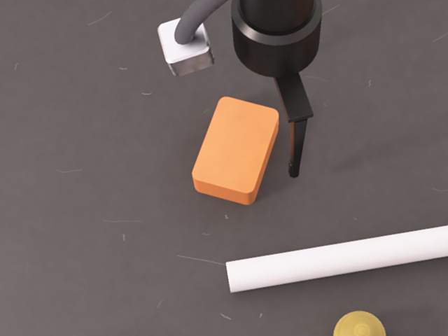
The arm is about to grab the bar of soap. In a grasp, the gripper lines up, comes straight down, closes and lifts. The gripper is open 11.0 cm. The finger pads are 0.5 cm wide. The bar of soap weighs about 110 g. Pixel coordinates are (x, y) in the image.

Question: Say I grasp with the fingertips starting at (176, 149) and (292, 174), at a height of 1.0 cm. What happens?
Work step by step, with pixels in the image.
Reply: Way in: clear.
The fingers overlap it by 1.7 cm from their tips.
Width at the pads: 5.7 cm
Once gripped, the pads press on it head-on.
Weight: about 110 g
Center of mass: (236, 150), 1.1 cm horizontally from the middle of where it's gripped
The pads can hold that.
Answer: It's held firmly, and lifts cleanly.
